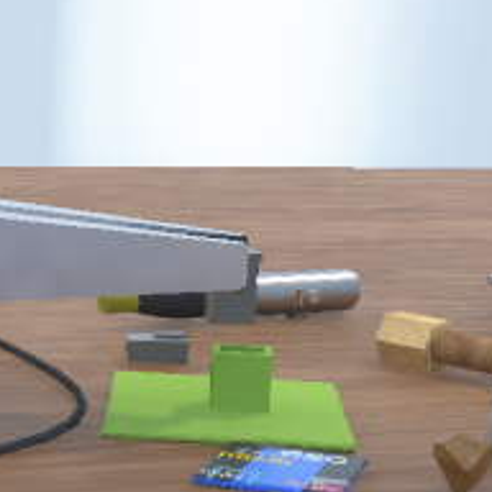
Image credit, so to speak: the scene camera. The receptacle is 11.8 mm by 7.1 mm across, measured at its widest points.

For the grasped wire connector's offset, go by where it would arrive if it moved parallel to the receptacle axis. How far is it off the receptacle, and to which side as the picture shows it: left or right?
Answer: 4 mm to the left
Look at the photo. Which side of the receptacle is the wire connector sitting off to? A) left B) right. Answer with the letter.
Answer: A
